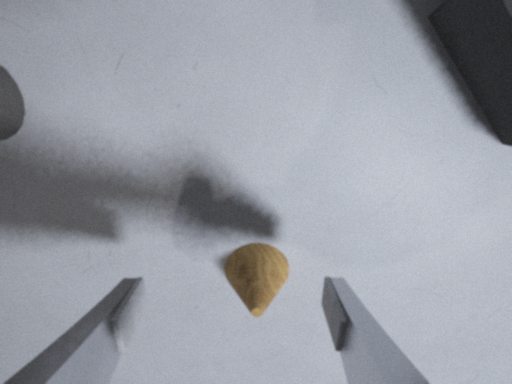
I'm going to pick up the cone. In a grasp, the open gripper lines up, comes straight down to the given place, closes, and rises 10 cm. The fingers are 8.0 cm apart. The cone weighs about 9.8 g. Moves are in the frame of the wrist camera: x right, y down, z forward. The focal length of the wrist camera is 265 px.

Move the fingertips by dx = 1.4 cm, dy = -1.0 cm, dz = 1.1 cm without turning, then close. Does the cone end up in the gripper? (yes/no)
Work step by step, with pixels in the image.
Open fingertips: [184, 261] and [345, 261]
Their height above the table: 2.5 cm
Way in: clear.
Between the pads: nothing. They close 1.0 cm to the side of it.
Answer: no

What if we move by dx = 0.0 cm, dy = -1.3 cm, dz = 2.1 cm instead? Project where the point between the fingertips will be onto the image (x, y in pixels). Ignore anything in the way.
[237, 250]

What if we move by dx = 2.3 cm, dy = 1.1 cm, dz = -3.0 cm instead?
[293, 355]
